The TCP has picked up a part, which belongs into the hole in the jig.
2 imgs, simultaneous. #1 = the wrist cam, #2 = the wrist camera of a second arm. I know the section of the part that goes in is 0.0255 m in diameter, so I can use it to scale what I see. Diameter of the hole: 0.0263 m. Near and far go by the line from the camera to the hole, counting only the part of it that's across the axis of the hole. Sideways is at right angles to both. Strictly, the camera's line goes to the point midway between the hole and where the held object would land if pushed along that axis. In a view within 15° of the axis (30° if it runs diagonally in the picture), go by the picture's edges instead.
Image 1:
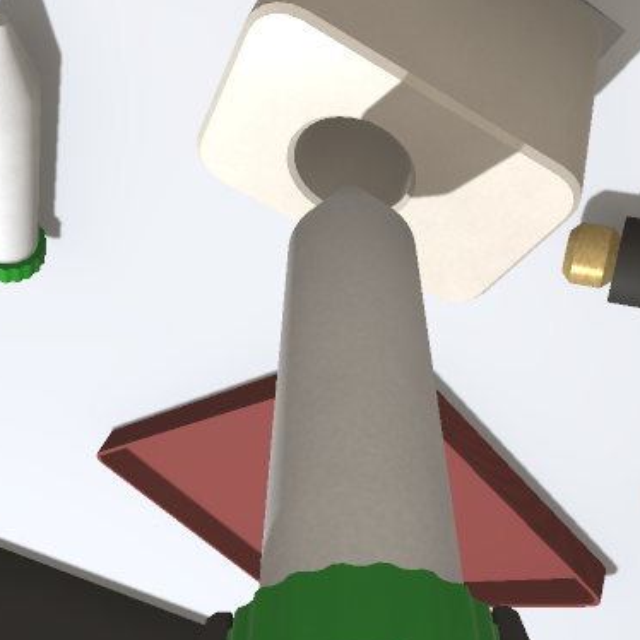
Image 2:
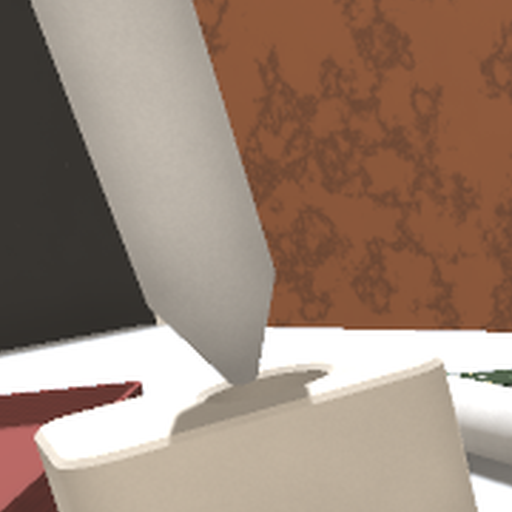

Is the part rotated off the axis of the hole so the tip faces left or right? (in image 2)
Right

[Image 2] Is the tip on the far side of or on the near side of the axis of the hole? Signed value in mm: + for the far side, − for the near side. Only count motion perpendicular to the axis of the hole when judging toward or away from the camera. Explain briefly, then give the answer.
Image 2: tip at (243, 377), hole at (265, 382)
Image 1: tip at (350, 197), hole at (350, 171)
Let g be the gap along the axis, d the offset away from image 2's camera, and s the offset to the right in image 2
s ≈ -4.2 mm
In image 2 it looks 2.1 mm out along the axis: 0.98 g + 0.18 d = 2.1
In image 1 it looks 5.3 mm out along the axis: 0.68 g + 0.67 d - 0.28 s = 5.3
Solving: g = 1.2 mm, d = 4.9 mm
So: 4.9

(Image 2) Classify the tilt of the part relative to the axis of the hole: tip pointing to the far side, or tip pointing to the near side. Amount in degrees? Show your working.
If it were straight, the part would be seen about 80° from end-on
It's seen about 59° from end-on
Its back end leans 80 - 59 = 21° to the near side, so its tip points to the far side
So: Far side, 21°
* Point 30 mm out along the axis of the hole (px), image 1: (312, 272)
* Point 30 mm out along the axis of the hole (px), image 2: (228, 244)
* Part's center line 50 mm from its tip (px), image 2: (169, 163)
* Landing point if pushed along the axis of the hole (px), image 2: (244, 382)
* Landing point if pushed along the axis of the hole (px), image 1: (351, 193)

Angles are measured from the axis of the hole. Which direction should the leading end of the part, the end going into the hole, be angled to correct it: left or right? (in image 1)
right
